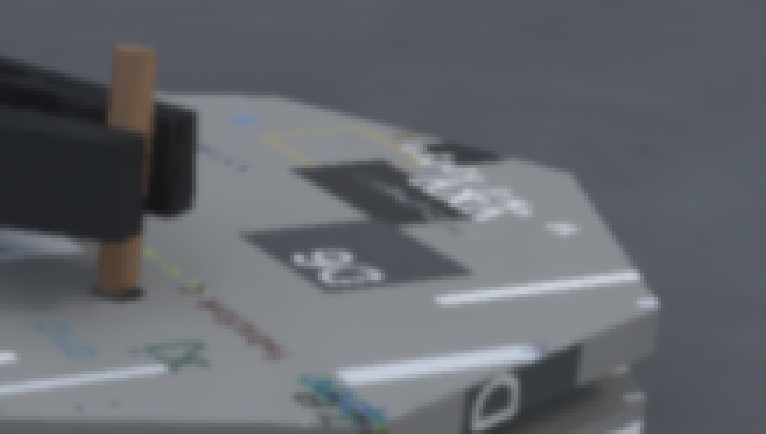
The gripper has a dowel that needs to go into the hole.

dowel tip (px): [116, 294]
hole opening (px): [117, 292]
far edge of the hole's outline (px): [117, 283]
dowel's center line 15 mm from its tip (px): [126, 167]
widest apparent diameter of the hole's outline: 56 px
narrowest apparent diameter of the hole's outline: 18 px
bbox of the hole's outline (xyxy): [89, 283, 145, 302]
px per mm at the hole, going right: 8.1
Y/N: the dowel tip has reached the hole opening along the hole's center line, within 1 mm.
yes
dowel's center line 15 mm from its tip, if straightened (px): [119, 170]
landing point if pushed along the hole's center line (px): [116, 296]
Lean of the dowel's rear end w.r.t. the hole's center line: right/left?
right
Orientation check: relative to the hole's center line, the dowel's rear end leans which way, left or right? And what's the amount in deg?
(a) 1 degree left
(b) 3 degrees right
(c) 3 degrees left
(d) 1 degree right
b
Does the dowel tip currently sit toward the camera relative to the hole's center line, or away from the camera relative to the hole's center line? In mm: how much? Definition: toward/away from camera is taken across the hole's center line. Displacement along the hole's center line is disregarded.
toward, 1.3 mm
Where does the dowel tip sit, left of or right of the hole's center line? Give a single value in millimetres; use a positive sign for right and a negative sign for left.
-0.1
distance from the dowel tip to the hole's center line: 1.3 mm
